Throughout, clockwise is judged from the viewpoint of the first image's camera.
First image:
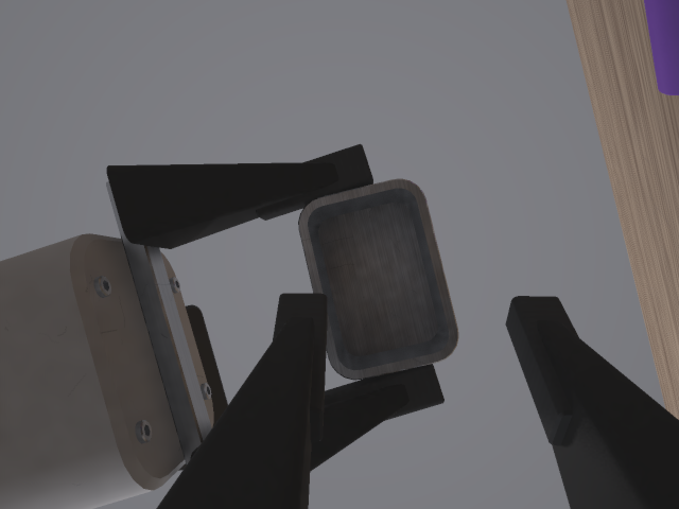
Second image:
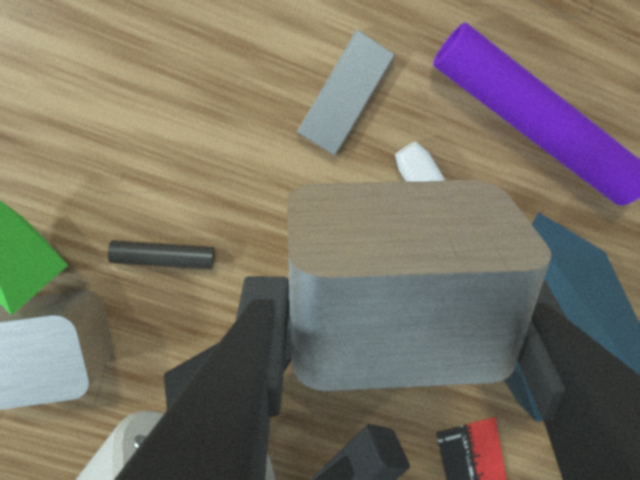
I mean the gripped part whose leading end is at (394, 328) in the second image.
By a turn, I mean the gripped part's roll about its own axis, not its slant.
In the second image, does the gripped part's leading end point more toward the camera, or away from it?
away
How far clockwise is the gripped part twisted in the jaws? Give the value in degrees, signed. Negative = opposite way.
4
